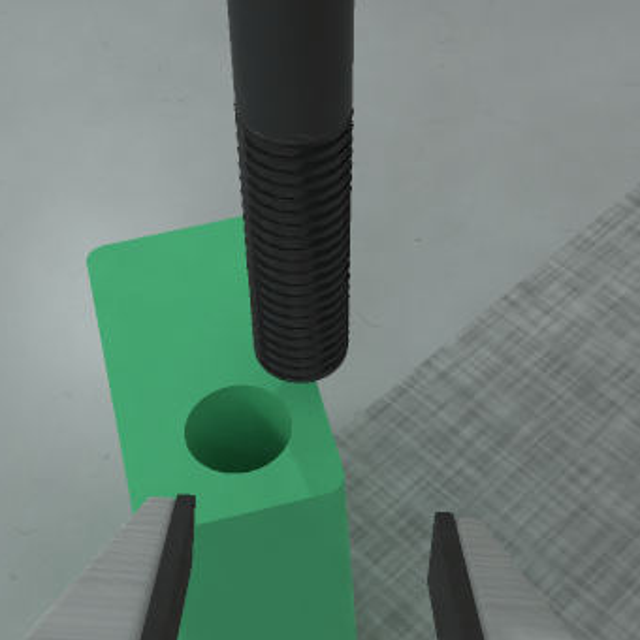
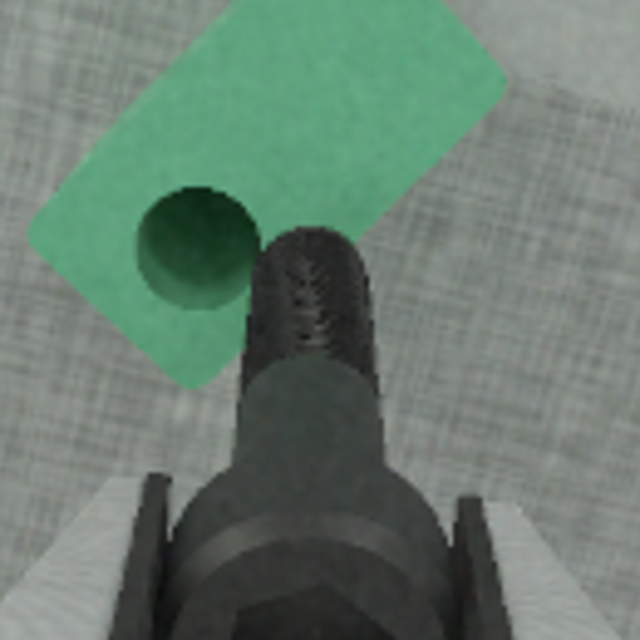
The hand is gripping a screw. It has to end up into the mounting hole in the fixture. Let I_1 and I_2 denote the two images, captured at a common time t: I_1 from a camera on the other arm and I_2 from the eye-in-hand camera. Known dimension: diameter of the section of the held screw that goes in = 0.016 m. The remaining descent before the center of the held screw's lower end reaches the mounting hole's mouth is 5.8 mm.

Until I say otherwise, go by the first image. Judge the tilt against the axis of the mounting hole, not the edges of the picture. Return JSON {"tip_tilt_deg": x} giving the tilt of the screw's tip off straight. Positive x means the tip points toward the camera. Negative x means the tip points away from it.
{"tip_tilt_deg": -1.6}
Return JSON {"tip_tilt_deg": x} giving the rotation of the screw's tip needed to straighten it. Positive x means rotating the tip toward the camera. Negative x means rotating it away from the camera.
{"tip_tilt_deg": 1.6}
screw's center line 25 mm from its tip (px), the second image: (309, 339)
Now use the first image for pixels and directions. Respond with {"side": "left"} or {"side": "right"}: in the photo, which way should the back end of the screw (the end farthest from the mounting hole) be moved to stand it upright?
{"side": "left"}
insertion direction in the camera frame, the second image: [-0.01, -0.25, 0.97]
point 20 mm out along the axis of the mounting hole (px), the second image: (186, 284)
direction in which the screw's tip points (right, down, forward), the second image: [-0.02, -0.30, 0.95]
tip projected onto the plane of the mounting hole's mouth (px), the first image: (303, 368)
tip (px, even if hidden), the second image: (310, 279)
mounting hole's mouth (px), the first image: (238, 428)
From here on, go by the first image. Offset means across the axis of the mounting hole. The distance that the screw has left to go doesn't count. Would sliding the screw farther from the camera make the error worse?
Yes
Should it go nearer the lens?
Yes
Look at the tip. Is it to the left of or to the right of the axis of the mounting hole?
right
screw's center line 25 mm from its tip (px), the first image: (298, 244)
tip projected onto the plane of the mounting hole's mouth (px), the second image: (310, 269)
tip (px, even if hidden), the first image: (301, 346)
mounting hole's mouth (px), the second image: (198, 249)
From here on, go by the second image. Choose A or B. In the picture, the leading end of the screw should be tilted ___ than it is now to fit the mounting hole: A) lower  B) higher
A
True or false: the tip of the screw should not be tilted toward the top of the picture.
True
